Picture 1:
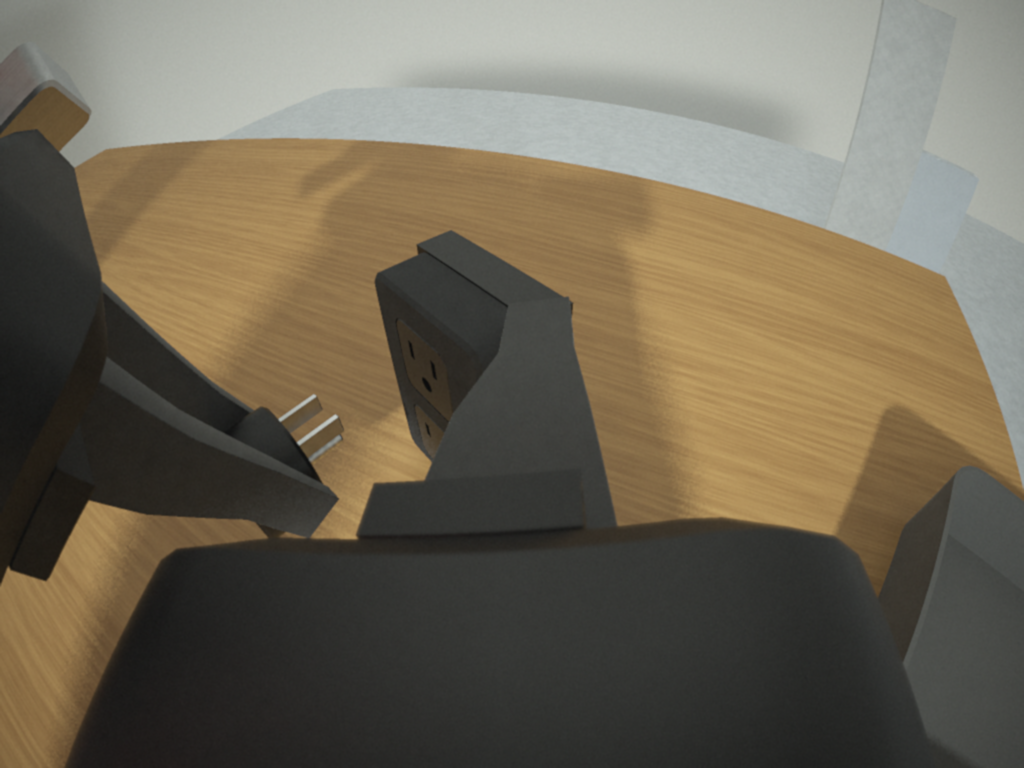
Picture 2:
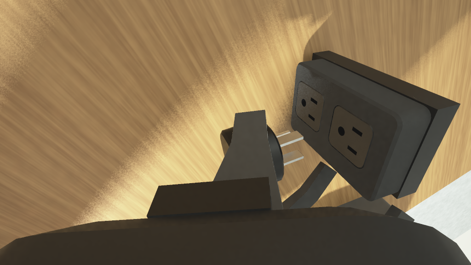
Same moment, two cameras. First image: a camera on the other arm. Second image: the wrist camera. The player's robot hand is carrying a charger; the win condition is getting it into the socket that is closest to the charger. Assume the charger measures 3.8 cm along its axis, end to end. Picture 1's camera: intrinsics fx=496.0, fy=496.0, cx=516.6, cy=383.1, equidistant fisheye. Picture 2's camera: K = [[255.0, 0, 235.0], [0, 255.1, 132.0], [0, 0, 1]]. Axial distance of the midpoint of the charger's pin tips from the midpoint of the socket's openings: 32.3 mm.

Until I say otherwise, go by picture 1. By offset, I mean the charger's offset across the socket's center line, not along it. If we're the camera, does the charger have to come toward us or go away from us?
toward us

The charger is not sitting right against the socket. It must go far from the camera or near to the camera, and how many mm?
Near to the camera, by 5.6 mm.

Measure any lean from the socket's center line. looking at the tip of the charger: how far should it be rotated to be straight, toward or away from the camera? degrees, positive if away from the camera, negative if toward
-5°

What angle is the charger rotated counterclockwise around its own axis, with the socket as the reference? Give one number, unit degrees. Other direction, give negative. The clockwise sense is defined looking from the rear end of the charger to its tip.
2

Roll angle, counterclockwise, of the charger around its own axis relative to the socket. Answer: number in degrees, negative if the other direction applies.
2

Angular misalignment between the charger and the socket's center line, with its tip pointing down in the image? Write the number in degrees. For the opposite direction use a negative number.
-5

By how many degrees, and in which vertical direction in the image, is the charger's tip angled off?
5° up
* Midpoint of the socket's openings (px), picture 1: (424, 371)
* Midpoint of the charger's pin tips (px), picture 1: (334, 422)
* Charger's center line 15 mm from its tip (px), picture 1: (296, 451)
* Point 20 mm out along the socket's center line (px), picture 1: (371, 402)
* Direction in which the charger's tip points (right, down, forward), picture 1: [0.66, -0.54, 0.52]
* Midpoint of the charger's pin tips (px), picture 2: (295, 139)
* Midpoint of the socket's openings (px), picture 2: (348, 136)
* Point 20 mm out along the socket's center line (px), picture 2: (318, 144)
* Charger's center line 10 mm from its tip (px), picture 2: (279, 145)
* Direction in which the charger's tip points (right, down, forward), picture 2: [0.93, -0.31, 0.19]
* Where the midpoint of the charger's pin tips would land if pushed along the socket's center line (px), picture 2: (345, 126)
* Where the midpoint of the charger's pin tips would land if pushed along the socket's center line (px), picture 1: (419, 373)

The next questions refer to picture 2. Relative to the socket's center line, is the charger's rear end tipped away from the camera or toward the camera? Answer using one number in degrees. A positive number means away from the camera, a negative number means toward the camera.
5

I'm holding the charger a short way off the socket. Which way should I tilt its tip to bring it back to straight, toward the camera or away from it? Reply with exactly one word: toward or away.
away
